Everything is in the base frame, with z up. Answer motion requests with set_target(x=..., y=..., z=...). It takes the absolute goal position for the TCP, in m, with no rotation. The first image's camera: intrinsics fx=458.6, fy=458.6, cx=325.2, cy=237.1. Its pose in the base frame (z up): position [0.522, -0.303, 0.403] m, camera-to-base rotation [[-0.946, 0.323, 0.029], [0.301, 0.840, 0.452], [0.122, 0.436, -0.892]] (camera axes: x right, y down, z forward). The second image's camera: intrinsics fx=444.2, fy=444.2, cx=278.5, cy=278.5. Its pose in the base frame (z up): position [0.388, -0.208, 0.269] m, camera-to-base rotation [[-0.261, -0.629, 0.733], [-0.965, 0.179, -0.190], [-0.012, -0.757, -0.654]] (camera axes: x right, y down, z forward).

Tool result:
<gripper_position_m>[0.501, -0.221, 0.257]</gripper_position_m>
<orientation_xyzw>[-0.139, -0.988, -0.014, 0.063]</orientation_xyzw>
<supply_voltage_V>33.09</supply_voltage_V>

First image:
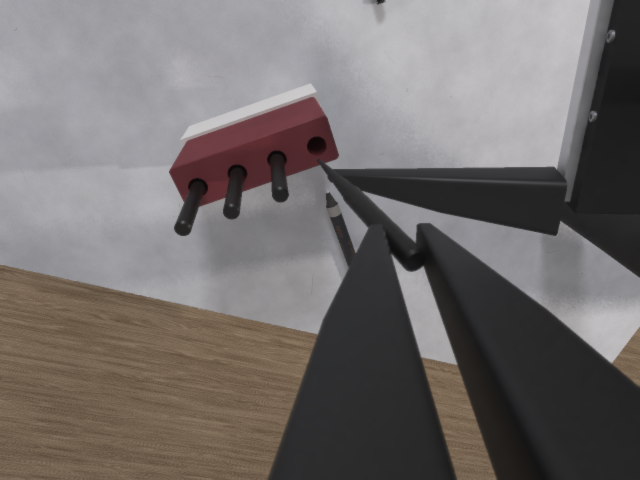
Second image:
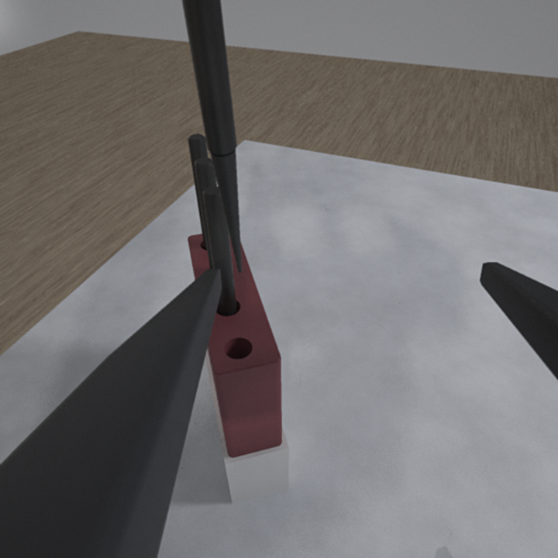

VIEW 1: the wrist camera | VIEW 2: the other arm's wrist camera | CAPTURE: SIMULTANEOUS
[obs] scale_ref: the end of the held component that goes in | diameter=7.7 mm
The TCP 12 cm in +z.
set_target(x=0.501, y=-0.221, z=0.377)
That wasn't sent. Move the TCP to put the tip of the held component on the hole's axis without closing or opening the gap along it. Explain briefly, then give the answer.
Now at [0.501, -0.221, 0.257]
Move by [-0.002, 0.004, 0.000]
x: 0.501 - 0.002 = 0.499
y: -0.221 + 0.004 = -0.217
z: 0.257 + 0.000 = 0.257
Answer: set_target(x=0.499, y=-0.217, z=0.257)
